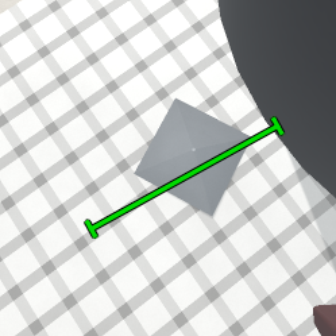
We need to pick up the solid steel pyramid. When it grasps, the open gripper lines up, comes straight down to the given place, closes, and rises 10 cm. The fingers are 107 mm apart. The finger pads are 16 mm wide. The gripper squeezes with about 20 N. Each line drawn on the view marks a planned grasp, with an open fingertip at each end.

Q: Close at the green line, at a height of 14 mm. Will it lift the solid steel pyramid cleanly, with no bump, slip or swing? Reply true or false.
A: false
